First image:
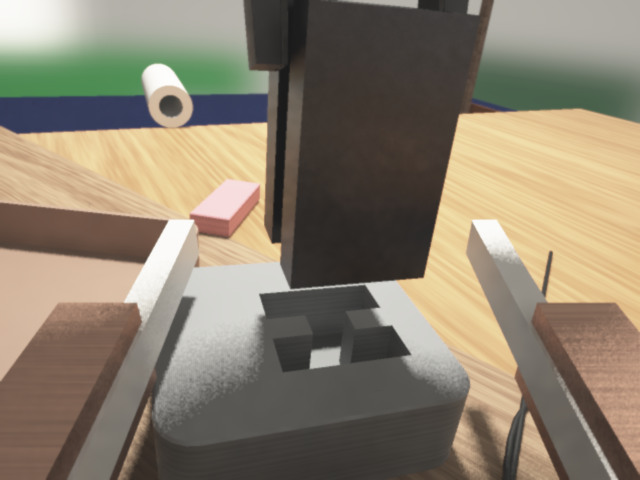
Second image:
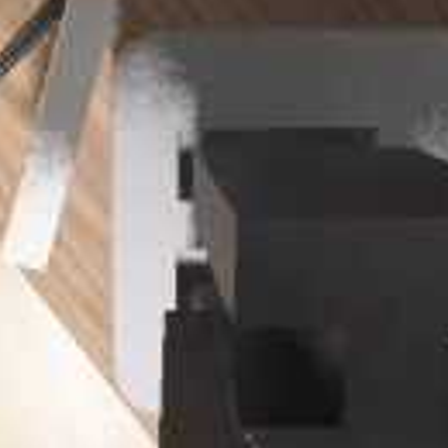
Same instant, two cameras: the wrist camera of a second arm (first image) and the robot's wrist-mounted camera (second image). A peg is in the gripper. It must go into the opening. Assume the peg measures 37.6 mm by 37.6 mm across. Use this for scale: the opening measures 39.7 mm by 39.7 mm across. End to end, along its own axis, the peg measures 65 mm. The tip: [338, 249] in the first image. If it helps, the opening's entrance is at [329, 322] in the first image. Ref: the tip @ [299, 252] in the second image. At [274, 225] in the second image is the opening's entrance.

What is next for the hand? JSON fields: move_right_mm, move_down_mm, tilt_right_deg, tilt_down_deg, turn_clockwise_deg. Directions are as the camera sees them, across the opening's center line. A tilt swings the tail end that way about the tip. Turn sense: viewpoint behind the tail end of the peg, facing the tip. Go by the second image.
{"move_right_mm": -0.4, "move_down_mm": 0.7, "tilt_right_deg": 0, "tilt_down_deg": 0, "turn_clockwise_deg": 0}
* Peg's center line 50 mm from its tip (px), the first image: [358, 72]
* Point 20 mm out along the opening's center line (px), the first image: [336, 269]
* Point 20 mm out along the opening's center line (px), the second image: [290, 247]
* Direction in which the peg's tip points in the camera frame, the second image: [0.02, -0.21, 0.98]
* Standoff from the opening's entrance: 27 mm
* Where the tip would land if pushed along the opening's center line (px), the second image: [276, 222]
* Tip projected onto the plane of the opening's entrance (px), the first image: [329, 323]

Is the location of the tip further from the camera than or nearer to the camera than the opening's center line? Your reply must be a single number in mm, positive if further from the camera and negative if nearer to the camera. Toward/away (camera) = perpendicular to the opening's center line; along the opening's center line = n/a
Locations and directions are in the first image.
-1
